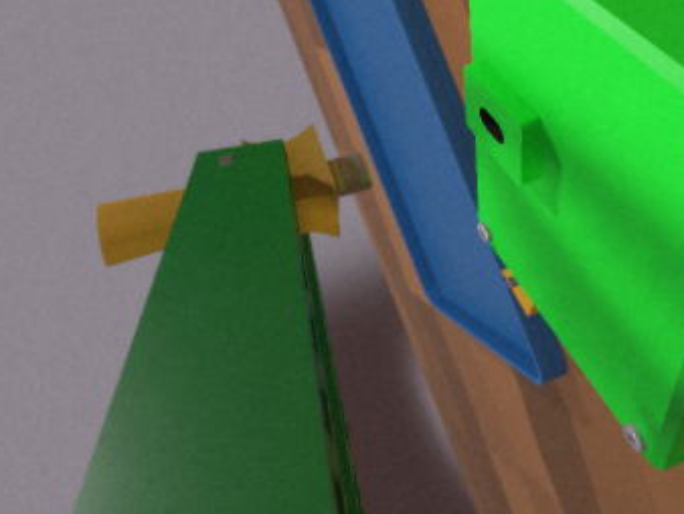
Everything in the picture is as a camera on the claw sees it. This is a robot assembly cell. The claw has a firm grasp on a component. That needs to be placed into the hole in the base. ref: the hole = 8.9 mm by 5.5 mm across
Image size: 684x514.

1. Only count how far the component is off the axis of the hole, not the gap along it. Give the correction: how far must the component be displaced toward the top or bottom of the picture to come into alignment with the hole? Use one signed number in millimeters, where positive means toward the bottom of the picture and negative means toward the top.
+0.9 mm

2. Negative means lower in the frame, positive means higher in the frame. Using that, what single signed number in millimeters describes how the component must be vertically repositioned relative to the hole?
-0.9 mm

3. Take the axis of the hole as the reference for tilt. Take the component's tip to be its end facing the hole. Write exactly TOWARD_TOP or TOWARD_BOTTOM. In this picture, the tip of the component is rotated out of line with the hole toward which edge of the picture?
TOWARD_BOTTOM

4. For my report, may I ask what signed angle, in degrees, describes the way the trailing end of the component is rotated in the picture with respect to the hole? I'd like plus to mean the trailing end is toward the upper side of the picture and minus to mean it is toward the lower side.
+8°

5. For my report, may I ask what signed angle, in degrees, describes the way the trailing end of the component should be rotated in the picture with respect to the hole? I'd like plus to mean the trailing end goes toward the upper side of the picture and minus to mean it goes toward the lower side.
-8°
